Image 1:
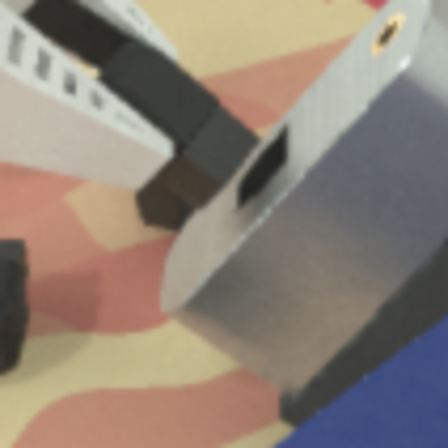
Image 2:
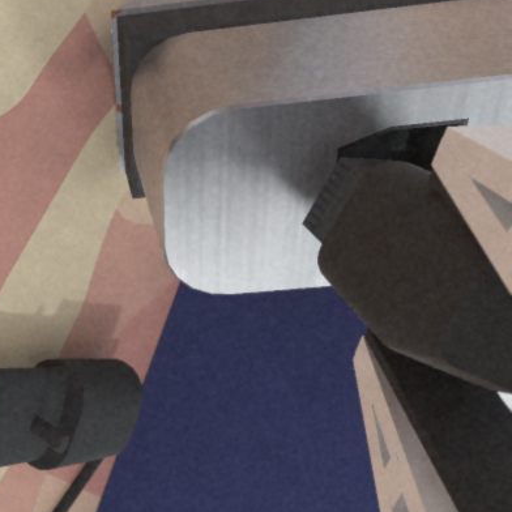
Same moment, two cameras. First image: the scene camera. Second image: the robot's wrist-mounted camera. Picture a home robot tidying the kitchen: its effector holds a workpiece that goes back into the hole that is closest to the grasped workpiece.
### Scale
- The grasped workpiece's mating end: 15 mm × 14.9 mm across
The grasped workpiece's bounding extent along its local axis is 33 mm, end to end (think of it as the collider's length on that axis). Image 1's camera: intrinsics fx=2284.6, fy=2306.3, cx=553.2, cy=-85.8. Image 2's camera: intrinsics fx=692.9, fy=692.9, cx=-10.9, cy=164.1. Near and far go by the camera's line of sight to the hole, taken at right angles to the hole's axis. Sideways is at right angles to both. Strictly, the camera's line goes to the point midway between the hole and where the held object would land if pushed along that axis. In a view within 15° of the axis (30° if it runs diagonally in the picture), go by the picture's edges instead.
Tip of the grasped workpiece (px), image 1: (228,179)
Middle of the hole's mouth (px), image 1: (262,169)
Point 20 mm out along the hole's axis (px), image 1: (184,113)
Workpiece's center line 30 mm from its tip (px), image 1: (113,82)
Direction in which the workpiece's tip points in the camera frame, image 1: [0.75, 0.65, 0.10]
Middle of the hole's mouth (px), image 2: (395,178)
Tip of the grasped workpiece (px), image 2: (369,210)
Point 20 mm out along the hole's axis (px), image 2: (475,263)
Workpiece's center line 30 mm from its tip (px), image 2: (505,313)
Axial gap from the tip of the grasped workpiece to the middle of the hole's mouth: 4.6 mm
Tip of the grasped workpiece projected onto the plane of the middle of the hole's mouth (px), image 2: (355,193)
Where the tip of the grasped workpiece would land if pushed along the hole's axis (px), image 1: (246,192)
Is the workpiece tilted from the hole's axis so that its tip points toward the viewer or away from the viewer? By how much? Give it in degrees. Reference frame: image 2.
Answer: Away, 11 degrees
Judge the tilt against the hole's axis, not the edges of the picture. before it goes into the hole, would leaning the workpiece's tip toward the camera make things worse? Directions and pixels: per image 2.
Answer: no
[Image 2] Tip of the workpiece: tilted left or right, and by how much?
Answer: Left by 8°
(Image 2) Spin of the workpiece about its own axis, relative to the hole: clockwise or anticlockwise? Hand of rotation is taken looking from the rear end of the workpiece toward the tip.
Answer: Clockwise
